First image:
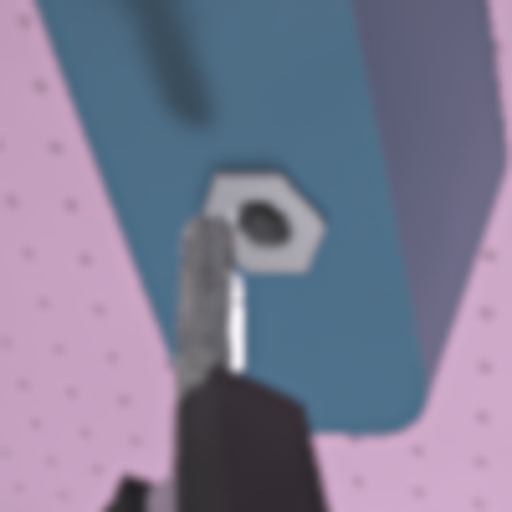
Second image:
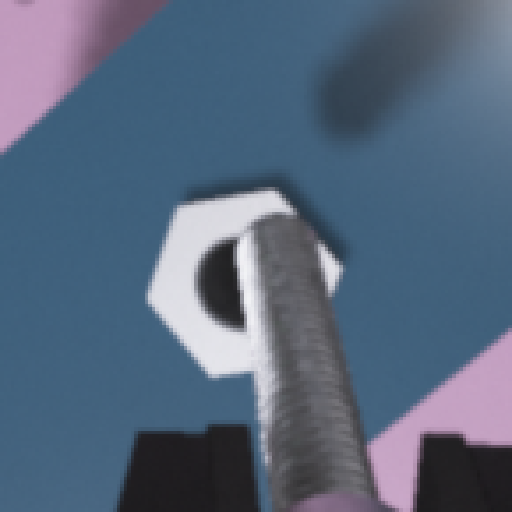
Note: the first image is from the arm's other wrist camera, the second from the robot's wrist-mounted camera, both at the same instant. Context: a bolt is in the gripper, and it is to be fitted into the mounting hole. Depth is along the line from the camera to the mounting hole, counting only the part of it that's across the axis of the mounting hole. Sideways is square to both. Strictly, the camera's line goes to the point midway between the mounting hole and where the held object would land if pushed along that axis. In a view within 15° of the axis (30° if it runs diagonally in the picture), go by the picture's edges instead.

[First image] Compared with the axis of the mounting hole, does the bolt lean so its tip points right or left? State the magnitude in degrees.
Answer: 16 degrees left
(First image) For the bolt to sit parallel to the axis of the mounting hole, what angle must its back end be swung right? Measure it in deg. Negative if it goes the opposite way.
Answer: -16
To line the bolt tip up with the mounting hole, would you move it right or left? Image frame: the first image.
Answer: right
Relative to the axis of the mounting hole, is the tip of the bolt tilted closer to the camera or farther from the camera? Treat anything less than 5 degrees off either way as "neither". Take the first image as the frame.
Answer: farther
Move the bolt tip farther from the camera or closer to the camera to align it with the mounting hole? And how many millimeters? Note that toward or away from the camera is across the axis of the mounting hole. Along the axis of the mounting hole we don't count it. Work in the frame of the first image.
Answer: 4.9 mm farther
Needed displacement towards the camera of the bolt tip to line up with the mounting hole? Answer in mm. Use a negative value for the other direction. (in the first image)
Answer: -4.9
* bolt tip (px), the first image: (209, 235)
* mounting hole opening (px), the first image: (261, 225)
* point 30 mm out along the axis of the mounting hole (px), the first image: (162, 401)
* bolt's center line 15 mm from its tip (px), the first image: (207, 319)
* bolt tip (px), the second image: (277, 247)
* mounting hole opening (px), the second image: (242, 283)
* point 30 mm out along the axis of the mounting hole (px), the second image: (151, 363)
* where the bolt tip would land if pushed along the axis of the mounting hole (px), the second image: (301, 226)
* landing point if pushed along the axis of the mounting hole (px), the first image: (244, 179)
